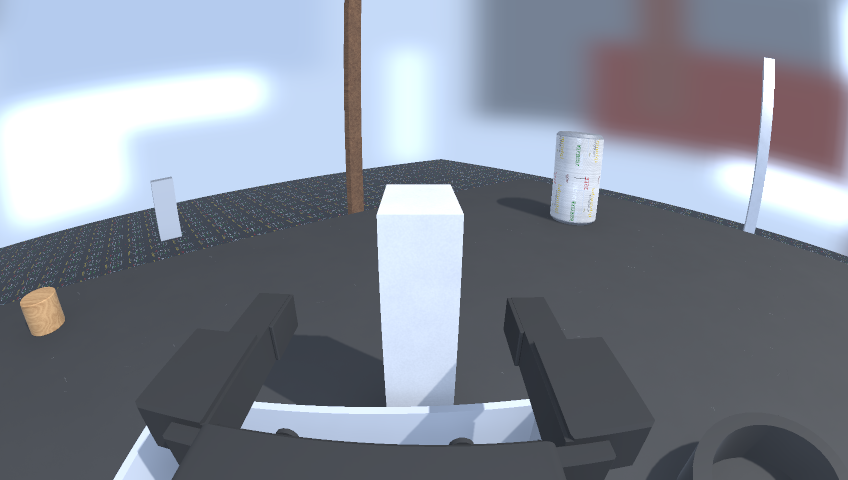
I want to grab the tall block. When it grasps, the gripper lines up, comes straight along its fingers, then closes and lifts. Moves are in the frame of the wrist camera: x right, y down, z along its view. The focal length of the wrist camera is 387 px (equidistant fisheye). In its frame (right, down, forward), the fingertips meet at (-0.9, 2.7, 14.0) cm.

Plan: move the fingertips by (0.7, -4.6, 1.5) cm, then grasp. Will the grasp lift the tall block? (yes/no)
yes

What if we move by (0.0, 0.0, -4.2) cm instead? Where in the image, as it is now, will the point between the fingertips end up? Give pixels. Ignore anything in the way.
(388, 343)

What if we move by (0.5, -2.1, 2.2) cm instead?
(414, 255)
